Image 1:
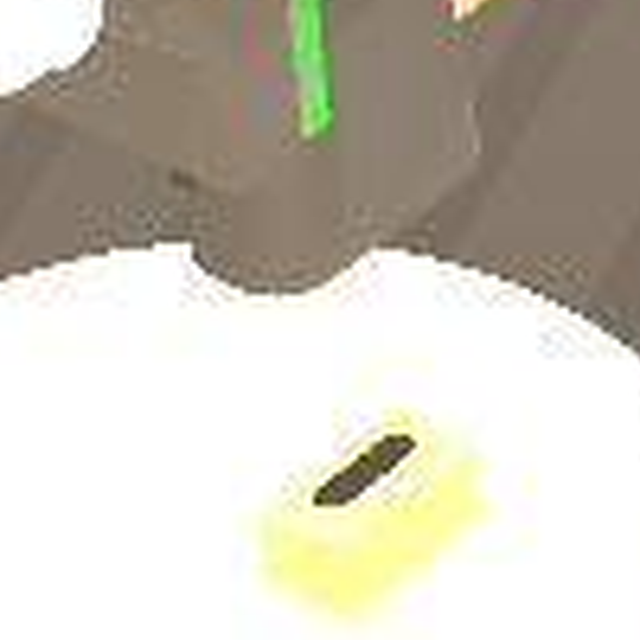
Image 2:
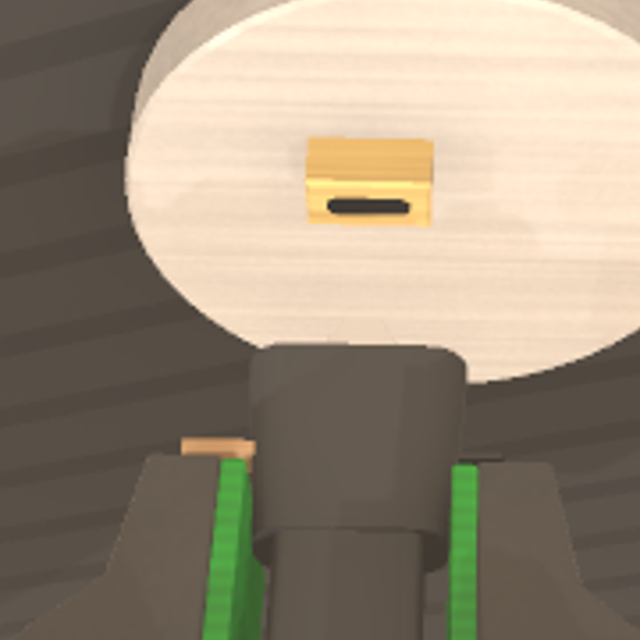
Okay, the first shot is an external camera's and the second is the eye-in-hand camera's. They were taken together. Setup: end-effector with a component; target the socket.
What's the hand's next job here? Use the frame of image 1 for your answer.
It's lined up and straight, so push it straight in.
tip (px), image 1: [345, 283]
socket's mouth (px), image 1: [364, 471]
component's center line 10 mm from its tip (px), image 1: [330, 139]
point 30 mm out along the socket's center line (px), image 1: [320, 42]
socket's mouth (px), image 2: [368, 206]
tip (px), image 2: [362, 322]
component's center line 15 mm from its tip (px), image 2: [354, 467]
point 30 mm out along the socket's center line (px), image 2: [353, 484]
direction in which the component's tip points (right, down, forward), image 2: [0.02, -0.83, 0.55]
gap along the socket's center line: 13 mm
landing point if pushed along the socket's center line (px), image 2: [368, 206]
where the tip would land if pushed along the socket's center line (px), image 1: [364, 471]
